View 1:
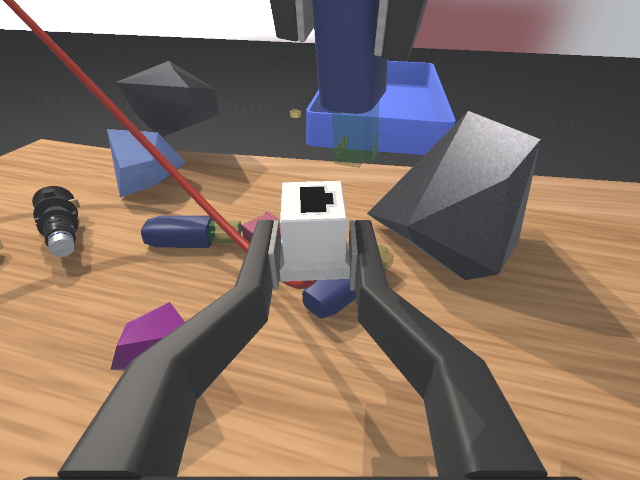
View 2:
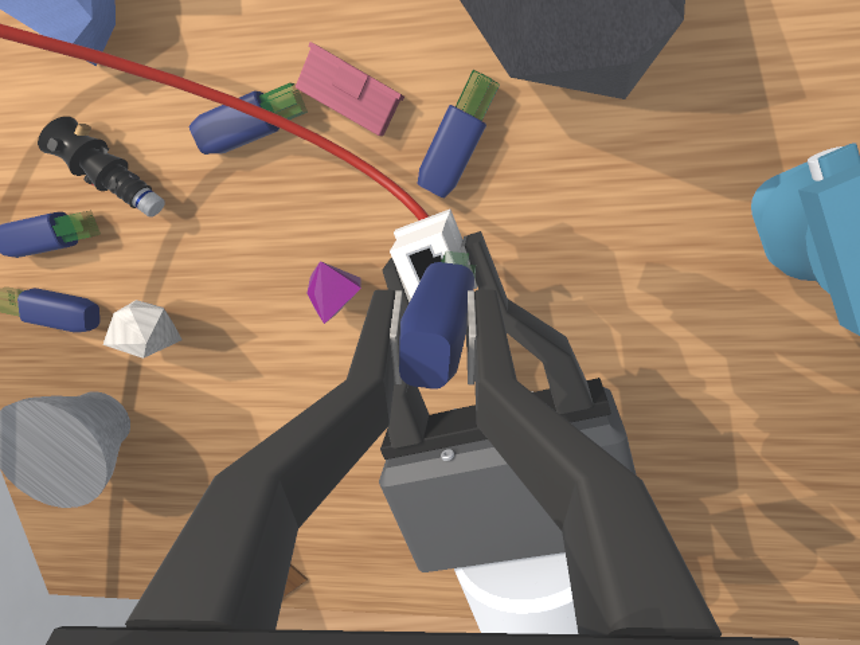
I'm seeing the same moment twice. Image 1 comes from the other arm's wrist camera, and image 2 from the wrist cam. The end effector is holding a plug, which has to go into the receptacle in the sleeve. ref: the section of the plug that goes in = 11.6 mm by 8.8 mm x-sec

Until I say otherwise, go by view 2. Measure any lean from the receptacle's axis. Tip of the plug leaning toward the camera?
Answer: Yes
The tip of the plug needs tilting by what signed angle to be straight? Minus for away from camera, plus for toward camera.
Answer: -2°
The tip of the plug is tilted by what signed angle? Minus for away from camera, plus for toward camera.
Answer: +2°
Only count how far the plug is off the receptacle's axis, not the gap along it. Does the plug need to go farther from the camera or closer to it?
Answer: Farther from the camera, by 7.1 mm.
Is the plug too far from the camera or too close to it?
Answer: Too close to the camera, by 7.1 mm.
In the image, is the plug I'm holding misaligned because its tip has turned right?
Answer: Yes
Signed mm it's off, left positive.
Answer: -8.6 mm
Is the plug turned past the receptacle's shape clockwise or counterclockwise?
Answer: clockwise
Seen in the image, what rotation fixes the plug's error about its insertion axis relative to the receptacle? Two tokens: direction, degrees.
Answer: anticlockwise 26
